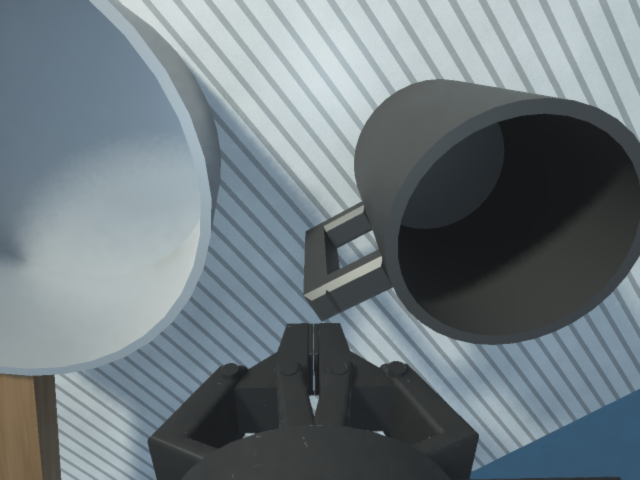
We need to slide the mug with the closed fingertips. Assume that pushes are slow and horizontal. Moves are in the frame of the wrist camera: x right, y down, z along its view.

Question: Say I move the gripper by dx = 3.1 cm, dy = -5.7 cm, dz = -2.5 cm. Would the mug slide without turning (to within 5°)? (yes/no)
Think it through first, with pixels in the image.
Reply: The push goes from [313, 343] to [431, 148].
In the image, it goes mostly up.
The center of mass is at [441, 193]. Projected to the push's height, it's at [484, 237].
The push's line passes left of the center of mass.
Pushing up, left of the center of mass, turns it clockwise.
Answer: no
